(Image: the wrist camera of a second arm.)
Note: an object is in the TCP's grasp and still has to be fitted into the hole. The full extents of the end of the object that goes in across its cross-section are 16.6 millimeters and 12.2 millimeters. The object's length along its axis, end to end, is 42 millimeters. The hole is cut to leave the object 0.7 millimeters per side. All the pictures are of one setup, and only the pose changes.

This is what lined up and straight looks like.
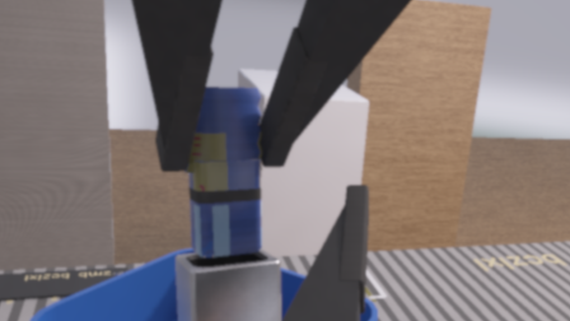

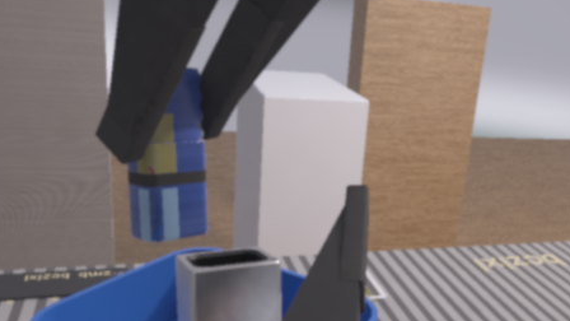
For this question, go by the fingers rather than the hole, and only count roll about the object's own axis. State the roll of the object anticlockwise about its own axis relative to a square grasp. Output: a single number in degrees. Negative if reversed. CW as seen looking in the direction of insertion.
-13
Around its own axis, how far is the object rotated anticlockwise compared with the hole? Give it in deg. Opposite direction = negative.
18
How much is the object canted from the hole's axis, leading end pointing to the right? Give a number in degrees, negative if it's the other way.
0
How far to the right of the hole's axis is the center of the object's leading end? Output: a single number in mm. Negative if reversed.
-14.0
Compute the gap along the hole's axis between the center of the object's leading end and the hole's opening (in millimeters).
6.8 mm

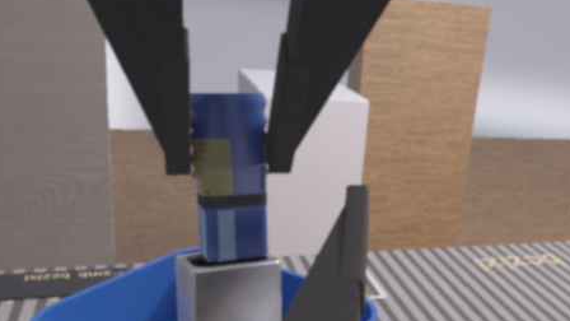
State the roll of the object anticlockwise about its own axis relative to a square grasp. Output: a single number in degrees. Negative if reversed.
7
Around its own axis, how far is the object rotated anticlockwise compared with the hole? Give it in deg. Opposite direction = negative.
-5
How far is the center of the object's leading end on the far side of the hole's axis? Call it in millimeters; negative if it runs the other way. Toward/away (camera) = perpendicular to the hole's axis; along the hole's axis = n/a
0.8
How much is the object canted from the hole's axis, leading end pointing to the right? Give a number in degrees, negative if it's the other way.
1
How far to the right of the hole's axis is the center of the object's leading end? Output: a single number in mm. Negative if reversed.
1.9
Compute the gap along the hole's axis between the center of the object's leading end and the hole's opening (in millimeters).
0.8 mm

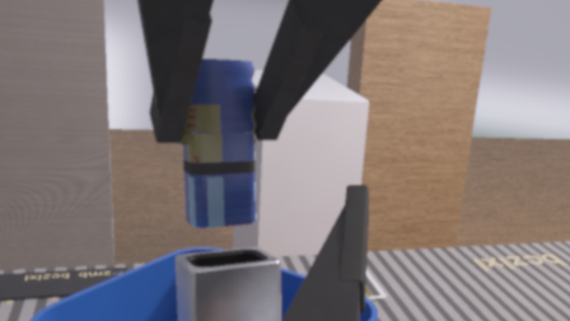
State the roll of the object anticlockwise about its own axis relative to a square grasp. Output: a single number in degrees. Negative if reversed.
-1
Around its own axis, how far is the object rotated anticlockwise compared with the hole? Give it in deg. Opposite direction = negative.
1
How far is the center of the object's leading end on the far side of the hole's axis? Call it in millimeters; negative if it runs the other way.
2.6
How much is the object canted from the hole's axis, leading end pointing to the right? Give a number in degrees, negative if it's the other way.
0
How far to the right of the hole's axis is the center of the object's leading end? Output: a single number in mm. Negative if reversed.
-1.3
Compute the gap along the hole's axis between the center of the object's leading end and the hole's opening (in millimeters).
9.0 mm

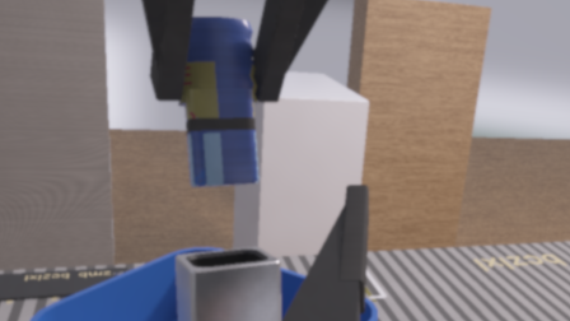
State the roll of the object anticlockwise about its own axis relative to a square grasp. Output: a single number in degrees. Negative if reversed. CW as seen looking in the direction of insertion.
-9
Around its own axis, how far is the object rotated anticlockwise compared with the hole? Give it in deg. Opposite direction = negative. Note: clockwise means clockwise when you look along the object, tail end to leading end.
-9
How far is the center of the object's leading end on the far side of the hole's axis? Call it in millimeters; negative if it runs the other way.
0.1
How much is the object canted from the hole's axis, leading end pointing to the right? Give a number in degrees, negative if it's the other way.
2
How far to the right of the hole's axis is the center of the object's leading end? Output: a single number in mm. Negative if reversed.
-0.1
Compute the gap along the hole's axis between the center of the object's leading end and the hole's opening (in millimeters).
19.3 mm

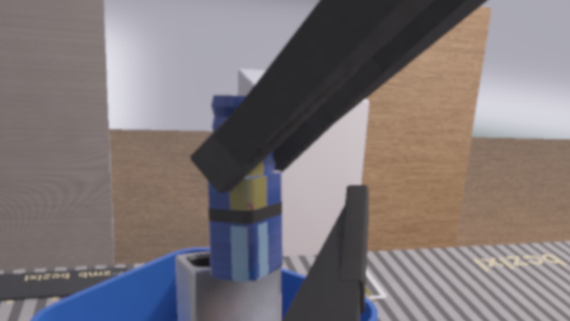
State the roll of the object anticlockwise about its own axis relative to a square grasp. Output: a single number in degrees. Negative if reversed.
-6
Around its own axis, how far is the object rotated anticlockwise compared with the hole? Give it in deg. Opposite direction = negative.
41
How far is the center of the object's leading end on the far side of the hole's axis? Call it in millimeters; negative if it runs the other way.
-15.6
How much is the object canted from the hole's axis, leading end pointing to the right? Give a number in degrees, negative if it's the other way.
0
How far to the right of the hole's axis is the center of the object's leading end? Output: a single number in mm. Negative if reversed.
5.0
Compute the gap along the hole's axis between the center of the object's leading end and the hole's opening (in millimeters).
0.2 mm

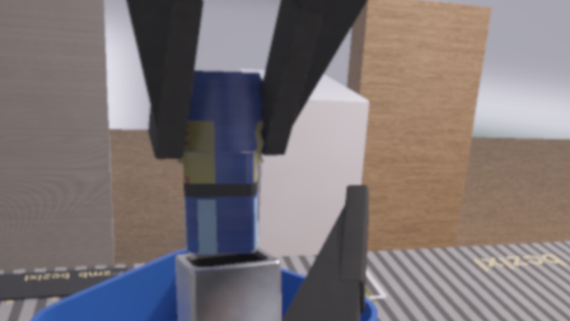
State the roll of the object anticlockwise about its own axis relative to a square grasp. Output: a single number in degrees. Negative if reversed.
-20
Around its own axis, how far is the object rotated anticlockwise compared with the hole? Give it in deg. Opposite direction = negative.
-20
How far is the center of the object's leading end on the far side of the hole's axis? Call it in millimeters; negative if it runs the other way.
-11.9
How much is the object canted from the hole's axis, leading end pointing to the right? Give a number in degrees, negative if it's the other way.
0
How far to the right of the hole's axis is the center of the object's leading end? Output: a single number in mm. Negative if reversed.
-0.9
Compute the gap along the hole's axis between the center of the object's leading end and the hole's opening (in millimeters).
5.7 mm

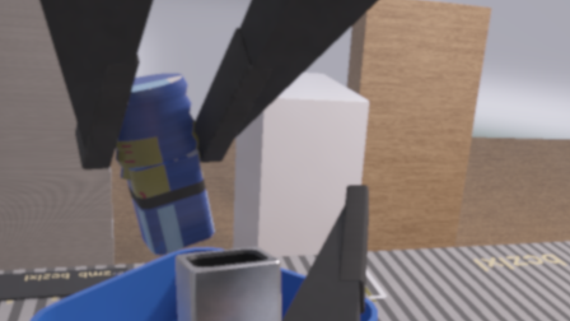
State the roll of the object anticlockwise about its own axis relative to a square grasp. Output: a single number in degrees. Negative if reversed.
2
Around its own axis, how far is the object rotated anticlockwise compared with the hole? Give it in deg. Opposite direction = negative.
5
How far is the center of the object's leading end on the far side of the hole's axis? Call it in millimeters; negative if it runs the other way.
3.7
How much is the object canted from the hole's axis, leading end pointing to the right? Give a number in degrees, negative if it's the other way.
8
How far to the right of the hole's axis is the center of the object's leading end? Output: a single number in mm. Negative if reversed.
-12.0
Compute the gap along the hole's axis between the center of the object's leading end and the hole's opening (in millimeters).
5.4 mm
